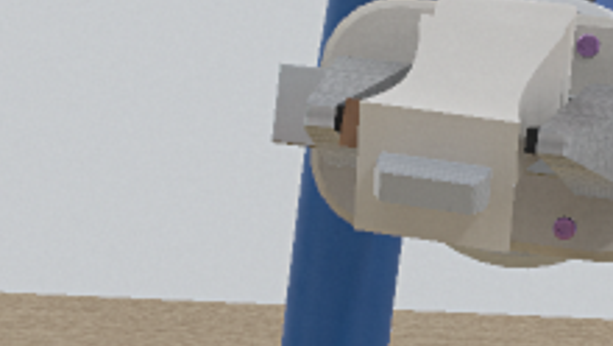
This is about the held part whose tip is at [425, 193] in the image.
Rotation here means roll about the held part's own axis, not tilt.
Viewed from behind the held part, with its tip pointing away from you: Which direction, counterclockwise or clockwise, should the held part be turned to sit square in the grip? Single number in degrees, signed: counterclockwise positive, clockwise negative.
-1
